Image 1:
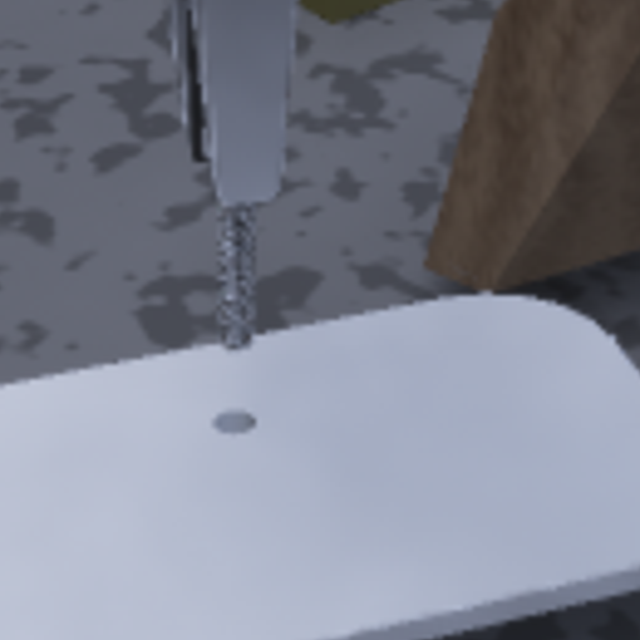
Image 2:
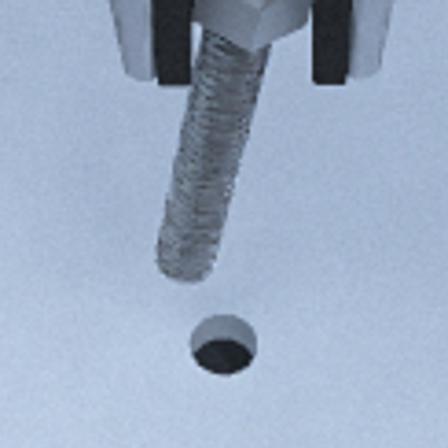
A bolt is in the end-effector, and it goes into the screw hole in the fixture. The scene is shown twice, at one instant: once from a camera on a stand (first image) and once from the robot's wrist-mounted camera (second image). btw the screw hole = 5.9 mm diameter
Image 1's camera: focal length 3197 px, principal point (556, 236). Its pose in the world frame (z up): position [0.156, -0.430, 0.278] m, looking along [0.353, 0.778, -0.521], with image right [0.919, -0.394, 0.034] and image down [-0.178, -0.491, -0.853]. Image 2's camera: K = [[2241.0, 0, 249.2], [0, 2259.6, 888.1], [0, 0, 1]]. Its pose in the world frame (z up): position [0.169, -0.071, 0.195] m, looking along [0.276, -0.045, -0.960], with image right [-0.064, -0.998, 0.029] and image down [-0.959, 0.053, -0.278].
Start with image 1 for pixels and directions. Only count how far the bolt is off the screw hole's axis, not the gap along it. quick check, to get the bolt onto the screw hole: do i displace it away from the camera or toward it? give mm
toward the camera, 3.6 mm
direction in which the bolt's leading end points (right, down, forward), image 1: [-0.07, 0.78, 0.62]
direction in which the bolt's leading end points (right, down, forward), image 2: [-0.15, 0.27, 0.95]
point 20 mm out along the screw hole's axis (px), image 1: (232, 301)
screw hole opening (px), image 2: (223, 344)
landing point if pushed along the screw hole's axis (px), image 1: (237, 407)
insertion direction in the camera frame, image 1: [-0.03, 0.85, 0.52]
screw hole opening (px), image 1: (234, 422)
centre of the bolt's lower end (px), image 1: (235, 341)
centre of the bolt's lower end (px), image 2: (184, 259)
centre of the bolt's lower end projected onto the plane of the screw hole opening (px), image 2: (184, 331)
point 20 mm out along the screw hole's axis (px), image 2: (228, 211)

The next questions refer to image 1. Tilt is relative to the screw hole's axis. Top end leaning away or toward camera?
toward

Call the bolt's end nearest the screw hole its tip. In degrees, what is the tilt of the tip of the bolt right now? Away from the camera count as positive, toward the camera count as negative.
+7°
